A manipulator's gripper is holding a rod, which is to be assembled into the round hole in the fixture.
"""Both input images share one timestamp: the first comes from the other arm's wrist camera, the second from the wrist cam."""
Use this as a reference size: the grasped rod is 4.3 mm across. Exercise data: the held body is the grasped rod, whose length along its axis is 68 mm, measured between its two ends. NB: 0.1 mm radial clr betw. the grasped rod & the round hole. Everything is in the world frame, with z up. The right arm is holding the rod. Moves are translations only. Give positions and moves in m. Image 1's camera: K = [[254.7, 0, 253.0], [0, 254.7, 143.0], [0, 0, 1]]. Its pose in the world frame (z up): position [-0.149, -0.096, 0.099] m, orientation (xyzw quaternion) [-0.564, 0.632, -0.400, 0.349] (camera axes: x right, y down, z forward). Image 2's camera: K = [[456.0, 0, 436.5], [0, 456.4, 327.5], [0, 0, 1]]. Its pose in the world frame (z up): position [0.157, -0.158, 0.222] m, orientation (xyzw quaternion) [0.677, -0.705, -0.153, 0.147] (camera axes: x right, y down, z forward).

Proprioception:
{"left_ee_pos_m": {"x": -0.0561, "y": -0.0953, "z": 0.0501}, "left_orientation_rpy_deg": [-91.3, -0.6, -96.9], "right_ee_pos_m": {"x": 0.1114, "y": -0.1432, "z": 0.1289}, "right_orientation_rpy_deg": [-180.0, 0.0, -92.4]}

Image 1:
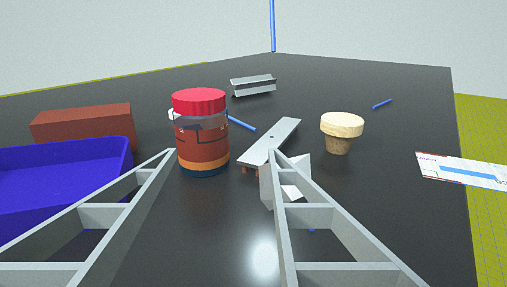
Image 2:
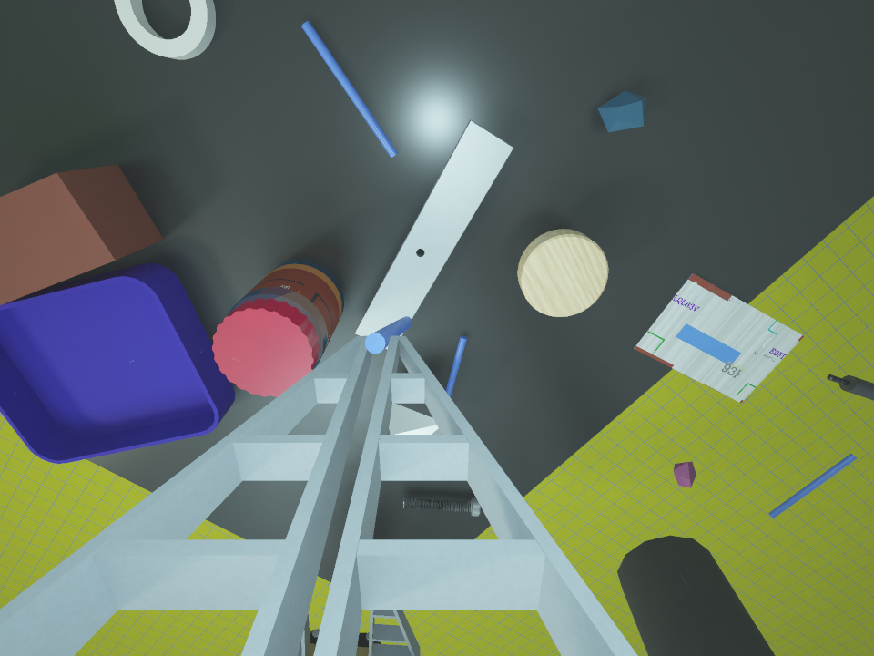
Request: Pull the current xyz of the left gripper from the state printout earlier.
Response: {"x": -0.0561, "y": -0.0953, "z": 0.0501}
